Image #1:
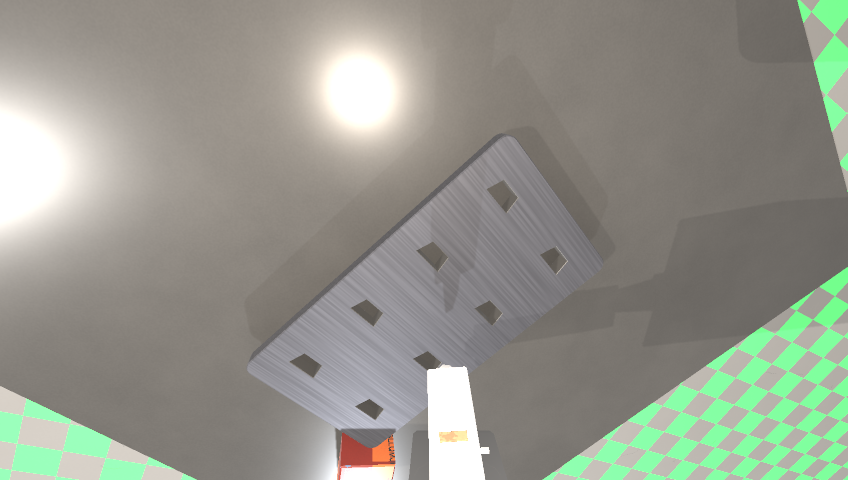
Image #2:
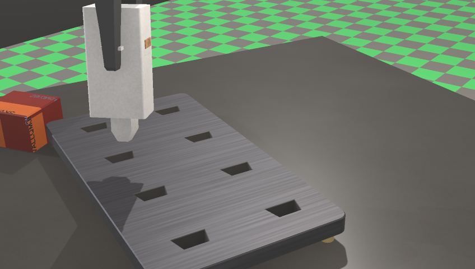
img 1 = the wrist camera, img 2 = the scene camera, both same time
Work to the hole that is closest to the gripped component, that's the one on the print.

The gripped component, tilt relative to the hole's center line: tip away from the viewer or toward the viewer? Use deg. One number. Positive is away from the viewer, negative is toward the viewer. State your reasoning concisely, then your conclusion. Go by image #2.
Tip at (123,140)
20 mm back along its center line: (121,91)
If it were straight, that would be at (118,93)
The difference has a component of 2.7 px away from the viewer
At about 0.95 px/mm, that's 2.7 / 0.95 = 2.8 mm
Its tail end leans asin(2.8 / 20) = 8° that way, so its tip points toward the viewer
Final answer: -8
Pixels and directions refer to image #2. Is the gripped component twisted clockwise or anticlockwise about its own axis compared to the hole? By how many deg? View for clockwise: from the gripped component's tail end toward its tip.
clockwise, 36°
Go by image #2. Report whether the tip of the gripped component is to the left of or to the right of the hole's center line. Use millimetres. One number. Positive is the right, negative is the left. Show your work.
Tip at (123,140), hole at (120,157)
Gap along the axis ≈ 10.6 mm
Pushed straight in, it lands at (126,164)
Its miss has a component of 4.8 px to the right
Scale that way ≈ 2.5 px/mm
Offset = 4.8 / 2.5 = 1.9 mm
Final answer: 1.9
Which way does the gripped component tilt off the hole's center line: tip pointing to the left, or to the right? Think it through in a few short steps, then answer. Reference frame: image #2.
Tip at (123,140)
20 mm back along its center line: (121,91)
If it were straight, that would be at (118,93)
The difference has a component of 2.8 px to the right
At about 2.65 px/mm, that's 2.8 / 2.65 = 1.1 mm
Its tail end leans asin(1.1 / 20) = 3° that way, so its tip points to the left
Final answer: left
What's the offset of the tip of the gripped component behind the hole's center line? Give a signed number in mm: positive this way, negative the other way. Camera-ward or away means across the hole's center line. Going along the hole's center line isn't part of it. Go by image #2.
-6.7
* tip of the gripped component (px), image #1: (446,369)
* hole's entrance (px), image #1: (428,361)
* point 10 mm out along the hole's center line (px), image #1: (433,378)
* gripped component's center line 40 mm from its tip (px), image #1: (455,466)
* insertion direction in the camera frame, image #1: [-0.16, -0.37, 0.91]
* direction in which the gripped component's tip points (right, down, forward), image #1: [-0.01, -0.39, 0.92]
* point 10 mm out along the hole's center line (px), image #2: (118,135)
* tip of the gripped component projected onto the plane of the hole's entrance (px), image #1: (441,352)
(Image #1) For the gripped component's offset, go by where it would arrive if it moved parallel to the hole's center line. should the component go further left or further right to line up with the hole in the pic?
further left
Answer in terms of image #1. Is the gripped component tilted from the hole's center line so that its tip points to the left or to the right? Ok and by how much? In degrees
right, 9°
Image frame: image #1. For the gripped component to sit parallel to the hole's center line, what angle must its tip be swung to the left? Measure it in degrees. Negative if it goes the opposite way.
9
